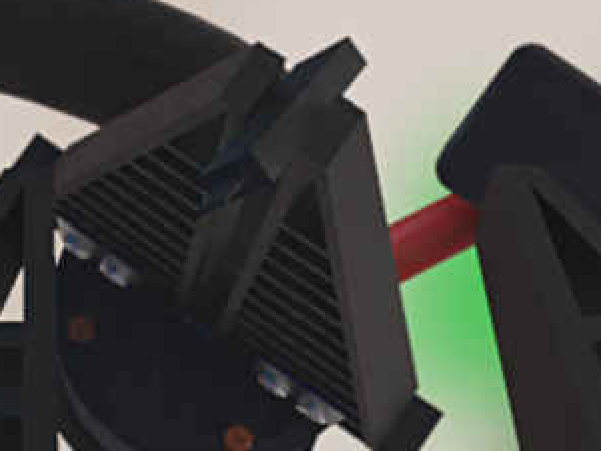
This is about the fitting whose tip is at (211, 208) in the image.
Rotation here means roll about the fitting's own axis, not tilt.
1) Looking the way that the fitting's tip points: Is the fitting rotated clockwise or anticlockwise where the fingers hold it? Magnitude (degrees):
25 degrees anticlockwise
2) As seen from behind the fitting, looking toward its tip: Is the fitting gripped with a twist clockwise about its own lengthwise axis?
No
